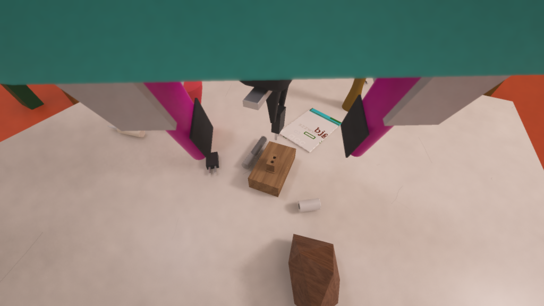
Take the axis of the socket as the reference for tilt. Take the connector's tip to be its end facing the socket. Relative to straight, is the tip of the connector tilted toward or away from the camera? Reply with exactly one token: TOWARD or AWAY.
TOWARD
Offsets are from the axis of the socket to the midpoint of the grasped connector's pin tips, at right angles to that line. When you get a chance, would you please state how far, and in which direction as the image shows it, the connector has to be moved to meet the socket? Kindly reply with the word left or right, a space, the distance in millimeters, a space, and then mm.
left 4 mm
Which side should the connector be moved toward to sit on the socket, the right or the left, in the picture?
left
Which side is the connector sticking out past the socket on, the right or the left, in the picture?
right
